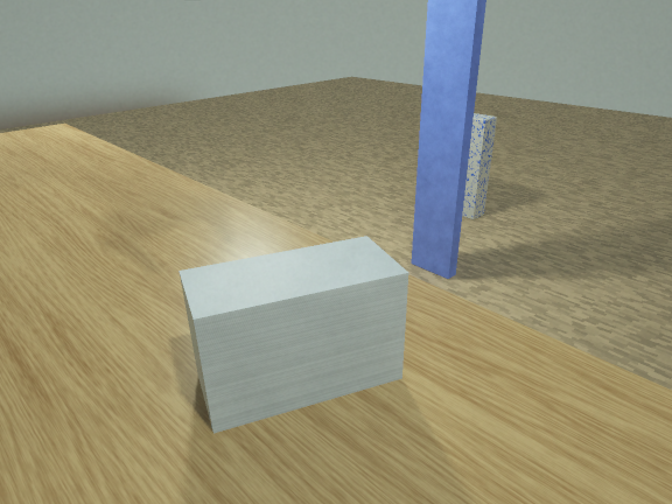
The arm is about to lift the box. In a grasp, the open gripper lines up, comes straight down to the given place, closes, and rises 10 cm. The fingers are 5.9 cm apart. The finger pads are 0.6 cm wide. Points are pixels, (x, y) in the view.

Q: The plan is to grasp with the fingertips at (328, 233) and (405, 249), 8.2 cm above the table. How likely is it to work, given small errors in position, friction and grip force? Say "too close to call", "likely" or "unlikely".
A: unlikely
